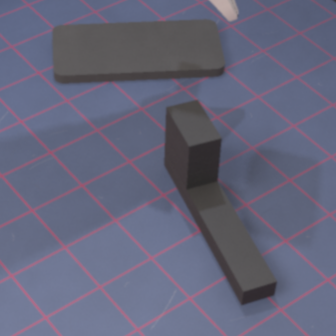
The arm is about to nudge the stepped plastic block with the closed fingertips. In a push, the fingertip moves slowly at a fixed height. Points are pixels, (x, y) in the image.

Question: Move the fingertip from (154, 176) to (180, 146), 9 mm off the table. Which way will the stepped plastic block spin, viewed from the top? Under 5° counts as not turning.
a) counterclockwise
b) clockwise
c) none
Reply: b
